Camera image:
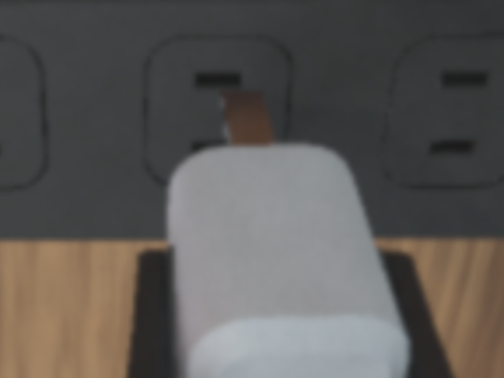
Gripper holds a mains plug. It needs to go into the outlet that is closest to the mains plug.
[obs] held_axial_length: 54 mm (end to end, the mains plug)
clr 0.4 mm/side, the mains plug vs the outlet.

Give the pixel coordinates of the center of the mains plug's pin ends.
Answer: (237, 127)
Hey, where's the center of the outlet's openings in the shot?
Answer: (216, 115)
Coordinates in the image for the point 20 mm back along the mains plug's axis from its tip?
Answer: (255, 213)
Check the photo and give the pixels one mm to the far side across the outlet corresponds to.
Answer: 5.4
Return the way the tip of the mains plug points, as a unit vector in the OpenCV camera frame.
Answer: [-0.04, -0.58, 0.81]
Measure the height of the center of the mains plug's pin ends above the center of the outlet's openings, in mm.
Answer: 4.0
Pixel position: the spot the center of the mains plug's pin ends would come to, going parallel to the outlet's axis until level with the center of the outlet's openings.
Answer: (235, 114)
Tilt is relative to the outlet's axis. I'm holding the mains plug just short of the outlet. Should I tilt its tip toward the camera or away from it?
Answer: Away from the camera.
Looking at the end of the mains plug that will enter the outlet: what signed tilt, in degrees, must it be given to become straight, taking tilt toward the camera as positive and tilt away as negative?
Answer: -5°
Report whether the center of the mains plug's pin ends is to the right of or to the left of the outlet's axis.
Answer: Right
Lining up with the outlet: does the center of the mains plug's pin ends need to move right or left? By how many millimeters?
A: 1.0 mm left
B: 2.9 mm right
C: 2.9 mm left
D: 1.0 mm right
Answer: C
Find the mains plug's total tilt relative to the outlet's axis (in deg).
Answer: 5
